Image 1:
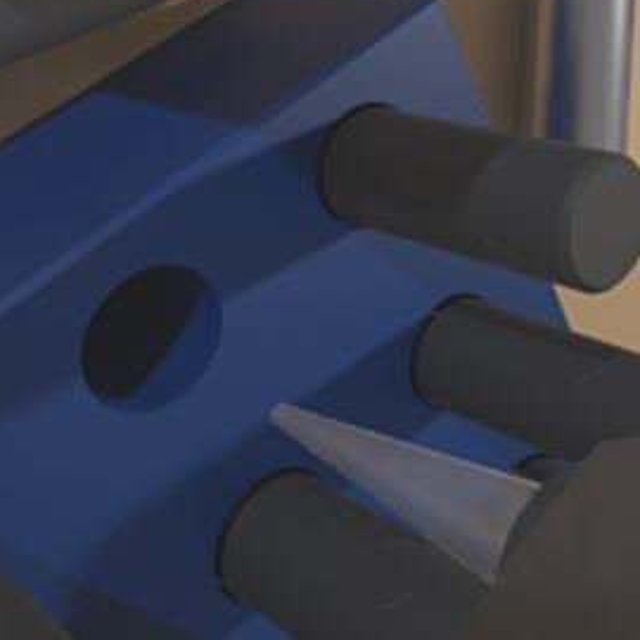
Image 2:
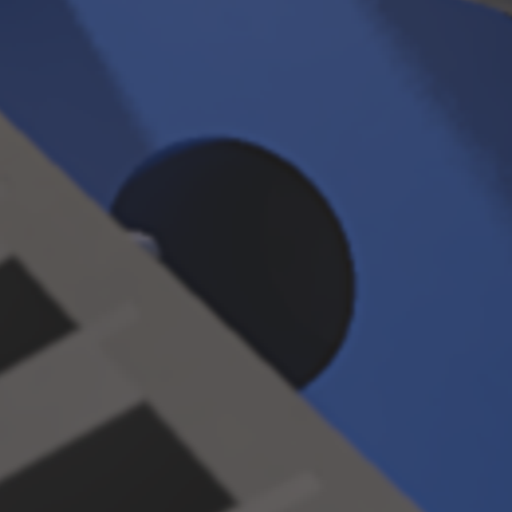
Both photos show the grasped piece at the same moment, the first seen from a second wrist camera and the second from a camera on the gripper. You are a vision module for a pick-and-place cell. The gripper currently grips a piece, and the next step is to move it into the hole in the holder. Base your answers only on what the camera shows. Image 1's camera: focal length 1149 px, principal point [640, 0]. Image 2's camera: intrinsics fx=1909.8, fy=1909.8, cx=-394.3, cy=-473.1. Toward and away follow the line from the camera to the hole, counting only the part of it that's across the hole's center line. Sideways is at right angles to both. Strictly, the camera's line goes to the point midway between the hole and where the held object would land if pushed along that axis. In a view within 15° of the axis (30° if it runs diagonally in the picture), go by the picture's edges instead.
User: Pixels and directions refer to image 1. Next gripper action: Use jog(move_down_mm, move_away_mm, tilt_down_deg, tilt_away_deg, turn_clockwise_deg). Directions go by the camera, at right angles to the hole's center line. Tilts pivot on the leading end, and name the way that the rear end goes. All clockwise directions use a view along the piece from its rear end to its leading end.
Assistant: jog(-1.2, -2.6, 0, 0, 0)
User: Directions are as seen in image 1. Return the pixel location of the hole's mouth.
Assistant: [155, 338]
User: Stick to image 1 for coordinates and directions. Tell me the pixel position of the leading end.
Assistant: [278, 413]
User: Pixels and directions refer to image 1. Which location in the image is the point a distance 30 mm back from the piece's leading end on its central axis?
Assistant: [475, 513]
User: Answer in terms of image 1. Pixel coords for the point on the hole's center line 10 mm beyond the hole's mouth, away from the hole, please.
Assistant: [201, 361]
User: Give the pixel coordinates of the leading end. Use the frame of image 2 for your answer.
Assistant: [143, 252]
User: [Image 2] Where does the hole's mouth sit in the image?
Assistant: [224, 267]
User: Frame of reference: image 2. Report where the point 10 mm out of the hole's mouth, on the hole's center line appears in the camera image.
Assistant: [178, 274]
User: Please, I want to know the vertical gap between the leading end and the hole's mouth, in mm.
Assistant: 22.8 mm
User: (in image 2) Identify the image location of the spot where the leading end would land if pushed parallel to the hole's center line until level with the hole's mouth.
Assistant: [254, 239]
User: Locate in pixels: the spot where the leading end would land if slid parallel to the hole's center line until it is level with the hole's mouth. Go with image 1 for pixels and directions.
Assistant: [166, 356]
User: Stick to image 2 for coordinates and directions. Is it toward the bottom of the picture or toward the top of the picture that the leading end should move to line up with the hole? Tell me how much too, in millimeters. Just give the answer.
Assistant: Down, 1.5 mm
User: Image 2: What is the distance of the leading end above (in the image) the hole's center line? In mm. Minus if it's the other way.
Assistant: +1.5
